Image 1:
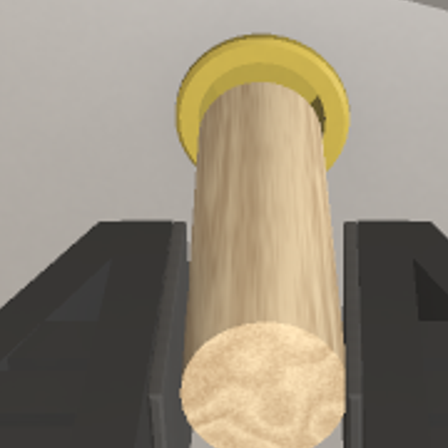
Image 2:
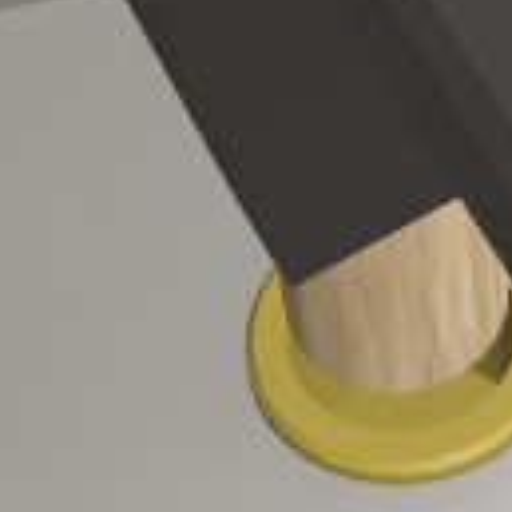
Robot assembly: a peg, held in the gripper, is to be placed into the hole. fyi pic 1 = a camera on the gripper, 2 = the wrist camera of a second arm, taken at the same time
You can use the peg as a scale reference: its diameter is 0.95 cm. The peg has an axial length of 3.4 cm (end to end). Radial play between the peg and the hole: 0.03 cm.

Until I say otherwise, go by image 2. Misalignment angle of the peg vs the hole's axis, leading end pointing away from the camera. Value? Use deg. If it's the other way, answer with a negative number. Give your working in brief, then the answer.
If it were straight, the peg would be seen about 33° from end-on
It's seen about 30° from end-on
Its tail end leans 33 - 30 = 3° nearer to the camera, so its leading end points further from the camera
=> 3
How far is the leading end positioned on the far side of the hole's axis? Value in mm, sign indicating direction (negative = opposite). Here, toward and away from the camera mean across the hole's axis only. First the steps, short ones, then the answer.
Image 2: leading end at (396, 293), hole at (403, 331)
Image 1: leading end at (260, 138), hole at (262, 121)
Let g be the gap along the axis, d the offset away from image 2's camera, and s the offset to the right in image 2
s ≈ 0.0 mm
In image 2 it looks 1.6 mm out along the axis: 0.53 g + 0.85 d = 1.6
In image 1 it looks 0.0 mm across the axis (right is positive): -0.98 d + 0.22 s = 0.0
Solving: g = 3.0 mm, d = 0.0 mm
=> 0.0
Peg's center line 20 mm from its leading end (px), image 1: (262, 270)
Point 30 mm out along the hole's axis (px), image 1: (241, 330)
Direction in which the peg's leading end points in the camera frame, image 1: [-0.05, -0.46, 0.88]
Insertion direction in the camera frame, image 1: [0.01, -0.47, 0.88]
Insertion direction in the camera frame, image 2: [0.06, 0.51, 0.86]
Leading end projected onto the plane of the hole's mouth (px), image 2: (402, 331)
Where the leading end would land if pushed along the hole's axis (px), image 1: (262, 122)
